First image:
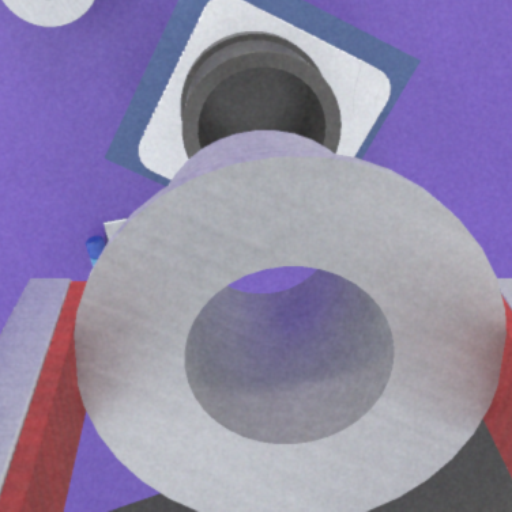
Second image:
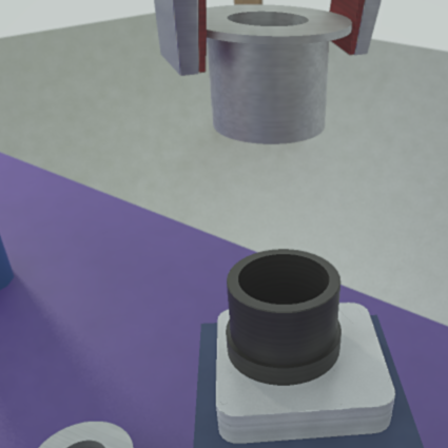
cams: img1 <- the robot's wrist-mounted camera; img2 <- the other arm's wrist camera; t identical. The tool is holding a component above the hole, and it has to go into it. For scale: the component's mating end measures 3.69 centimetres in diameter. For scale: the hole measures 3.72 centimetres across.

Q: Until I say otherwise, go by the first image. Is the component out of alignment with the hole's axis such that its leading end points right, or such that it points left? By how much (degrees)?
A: 0°
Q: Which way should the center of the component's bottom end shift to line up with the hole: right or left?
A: right
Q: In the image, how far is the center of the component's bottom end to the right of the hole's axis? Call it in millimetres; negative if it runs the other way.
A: -5.5
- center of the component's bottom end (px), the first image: (262, 232)
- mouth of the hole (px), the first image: (261, 130)
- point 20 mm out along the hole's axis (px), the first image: (269, 152)
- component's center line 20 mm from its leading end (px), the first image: (277, 301)
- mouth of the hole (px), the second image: (283, 277)
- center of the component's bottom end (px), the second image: (269, 124)
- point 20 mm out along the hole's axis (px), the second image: (284, 234)
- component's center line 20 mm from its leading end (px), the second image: (268, 59)
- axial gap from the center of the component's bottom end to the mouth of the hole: 63.2 mm
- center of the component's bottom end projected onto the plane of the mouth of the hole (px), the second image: (271, 281)
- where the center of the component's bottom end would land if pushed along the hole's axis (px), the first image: (242, 130)
